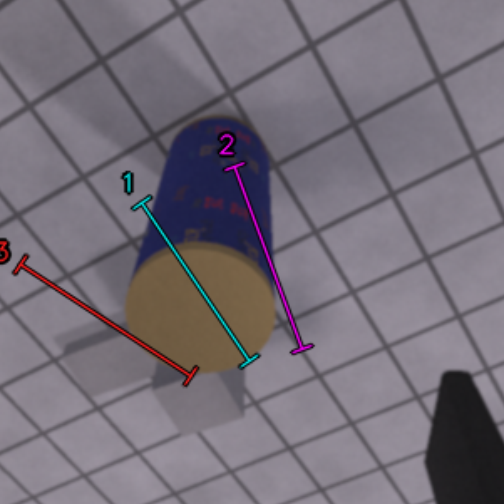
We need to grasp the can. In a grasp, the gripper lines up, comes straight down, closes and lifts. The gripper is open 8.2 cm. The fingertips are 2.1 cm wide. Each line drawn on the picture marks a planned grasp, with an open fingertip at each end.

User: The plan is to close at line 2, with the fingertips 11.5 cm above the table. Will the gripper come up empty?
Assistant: Yes.
